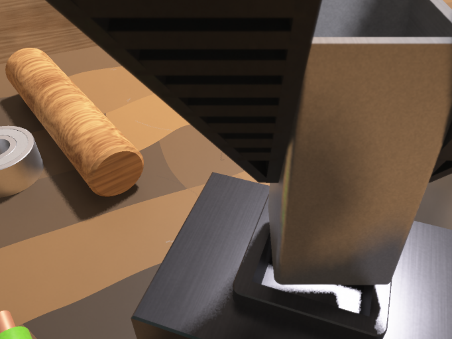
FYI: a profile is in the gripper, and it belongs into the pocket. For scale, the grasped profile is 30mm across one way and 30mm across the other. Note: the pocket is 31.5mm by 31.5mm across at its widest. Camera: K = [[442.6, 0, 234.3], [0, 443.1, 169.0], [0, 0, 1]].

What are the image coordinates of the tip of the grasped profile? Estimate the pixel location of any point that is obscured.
(324, 239)
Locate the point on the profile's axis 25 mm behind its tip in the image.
(338, 170)
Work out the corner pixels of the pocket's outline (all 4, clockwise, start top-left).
(280, 201), (380, 226), (369, 316), (251, 281)
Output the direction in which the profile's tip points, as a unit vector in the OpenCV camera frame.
[0.00, 0.76, 0.64]
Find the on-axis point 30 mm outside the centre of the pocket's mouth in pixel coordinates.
(336, 177)
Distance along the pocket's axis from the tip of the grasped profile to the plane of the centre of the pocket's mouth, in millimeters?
6.6 mm
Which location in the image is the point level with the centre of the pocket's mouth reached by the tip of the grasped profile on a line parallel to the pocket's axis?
(321, 253)
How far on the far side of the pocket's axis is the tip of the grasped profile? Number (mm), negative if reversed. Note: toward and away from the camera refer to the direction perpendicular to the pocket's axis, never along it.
-0.4
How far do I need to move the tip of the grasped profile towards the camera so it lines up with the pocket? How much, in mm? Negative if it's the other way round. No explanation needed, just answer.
-0.4
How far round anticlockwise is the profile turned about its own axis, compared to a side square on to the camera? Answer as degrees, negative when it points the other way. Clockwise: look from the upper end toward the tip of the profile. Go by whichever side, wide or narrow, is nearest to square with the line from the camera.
17.0
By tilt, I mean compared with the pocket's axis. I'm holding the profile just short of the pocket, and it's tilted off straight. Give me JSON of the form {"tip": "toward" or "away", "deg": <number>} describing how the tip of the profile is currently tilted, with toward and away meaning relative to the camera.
{"tip": "toward", "deg": 2.3}
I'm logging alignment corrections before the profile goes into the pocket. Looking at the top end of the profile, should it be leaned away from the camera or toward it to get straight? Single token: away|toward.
toward
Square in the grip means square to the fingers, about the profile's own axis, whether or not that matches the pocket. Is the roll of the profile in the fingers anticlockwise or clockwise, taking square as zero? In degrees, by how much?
0.0°
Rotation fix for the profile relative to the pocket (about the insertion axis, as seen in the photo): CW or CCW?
CW
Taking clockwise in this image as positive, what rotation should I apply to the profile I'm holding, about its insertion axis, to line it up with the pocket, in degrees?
+18.9°
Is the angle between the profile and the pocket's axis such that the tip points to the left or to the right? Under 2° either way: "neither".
neither
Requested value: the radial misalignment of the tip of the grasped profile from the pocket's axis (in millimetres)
0.6
